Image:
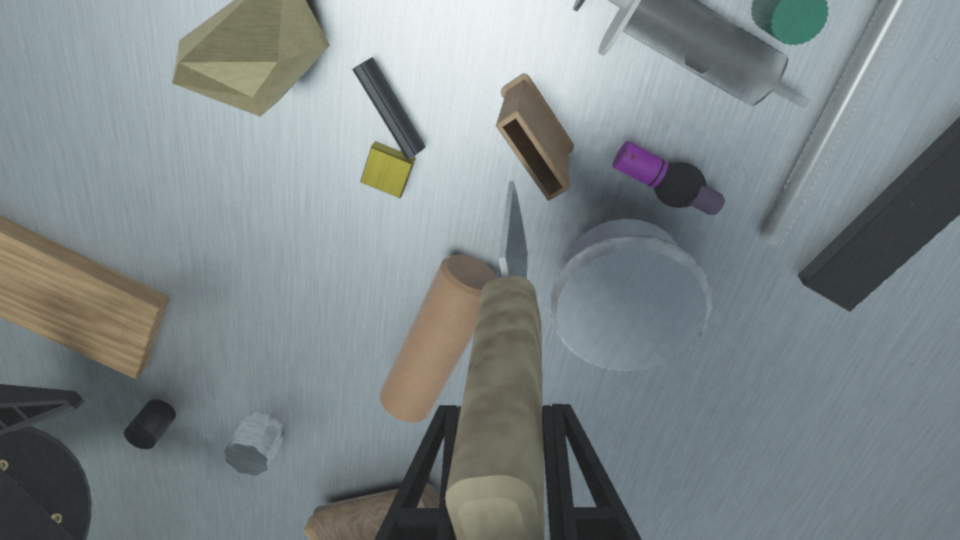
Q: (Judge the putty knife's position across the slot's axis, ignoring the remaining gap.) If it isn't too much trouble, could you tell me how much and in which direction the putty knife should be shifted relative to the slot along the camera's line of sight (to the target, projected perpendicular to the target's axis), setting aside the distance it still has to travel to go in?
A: 15 mm toward the camera
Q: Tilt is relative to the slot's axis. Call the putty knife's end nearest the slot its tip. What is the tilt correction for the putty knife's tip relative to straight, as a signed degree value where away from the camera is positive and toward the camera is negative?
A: -6°
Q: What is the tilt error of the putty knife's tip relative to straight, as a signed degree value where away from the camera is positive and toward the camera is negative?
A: +6°
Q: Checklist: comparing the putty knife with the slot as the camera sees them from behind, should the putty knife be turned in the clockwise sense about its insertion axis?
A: No
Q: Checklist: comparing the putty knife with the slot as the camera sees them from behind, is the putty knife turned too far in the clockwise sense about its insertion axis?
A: Yes
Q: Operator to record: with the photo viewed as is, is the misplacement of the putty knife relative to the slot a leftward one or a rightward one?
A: Leftward
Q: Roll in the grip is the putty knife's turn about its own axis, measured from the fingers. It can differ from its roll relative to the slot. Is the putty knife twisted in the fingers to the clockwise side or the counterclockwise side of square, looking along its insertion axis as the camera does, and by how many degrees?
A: the counterclockwise side, 10 degrees
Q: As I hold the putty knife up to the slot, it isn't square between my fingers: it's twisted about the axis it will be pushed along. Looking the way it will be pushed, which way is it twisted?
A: Counterclockwise
